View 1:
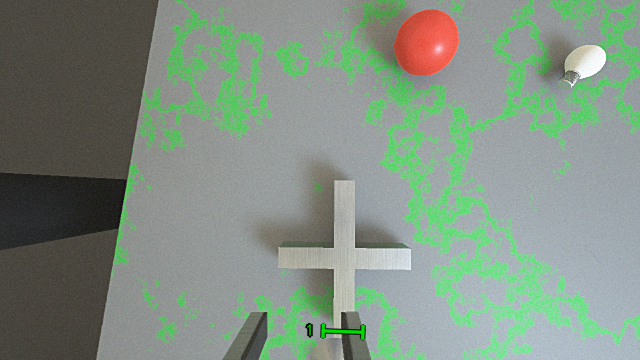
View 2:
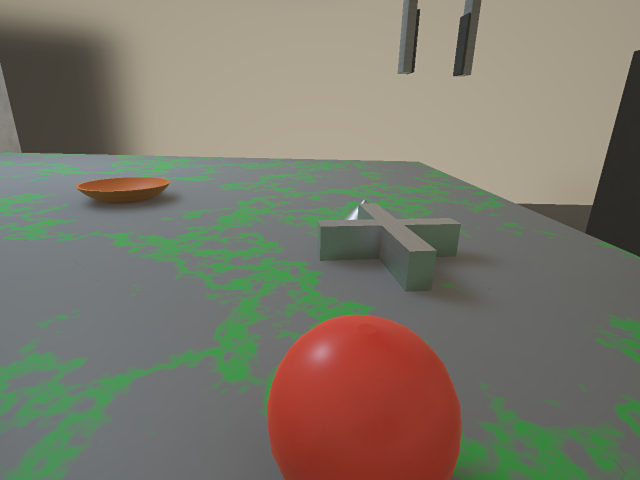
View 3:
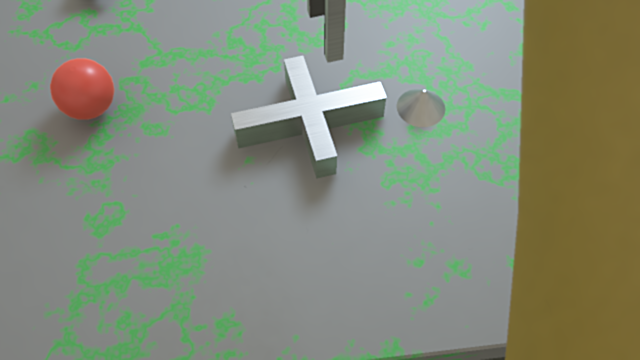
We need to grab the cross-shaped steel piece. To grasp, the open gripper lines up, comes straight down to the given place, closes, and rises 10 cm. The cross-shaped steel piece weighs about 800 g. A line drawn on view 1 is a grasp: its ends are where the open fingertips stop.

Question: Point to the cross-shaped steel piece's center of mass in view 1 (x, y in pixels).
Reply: [343, 254]
